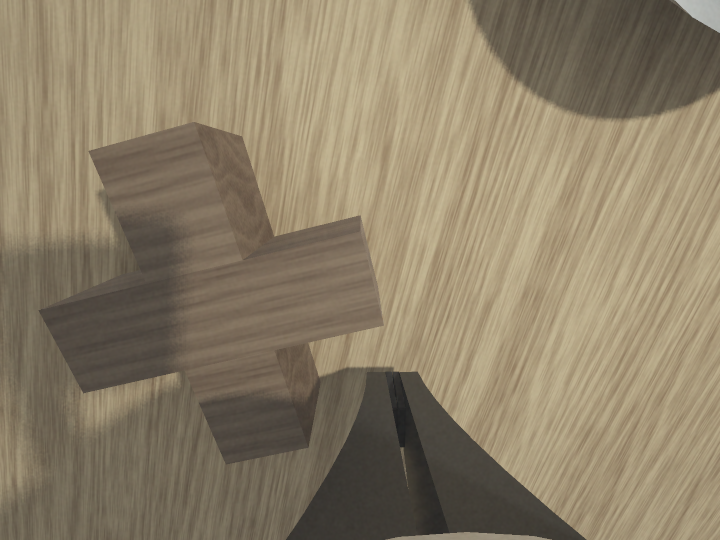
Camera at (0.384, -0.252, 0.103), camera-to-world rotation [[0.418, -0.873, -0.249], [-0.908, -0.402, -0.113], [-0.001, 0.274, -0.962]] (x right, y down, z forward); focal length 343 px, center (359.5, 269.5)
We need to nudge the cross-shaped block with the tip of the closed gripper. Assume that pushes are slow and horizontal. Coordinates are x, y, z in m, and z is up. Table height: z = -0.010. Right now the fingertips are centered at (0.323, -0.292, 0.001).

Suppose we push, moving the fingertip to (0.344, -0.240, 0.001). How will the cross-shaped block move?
It slides, and turns counterclockwise by about 15° (seen from above).

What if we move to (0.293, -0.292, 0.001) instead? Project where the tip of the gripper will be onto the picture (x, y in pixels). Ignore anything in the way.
(355, 453)
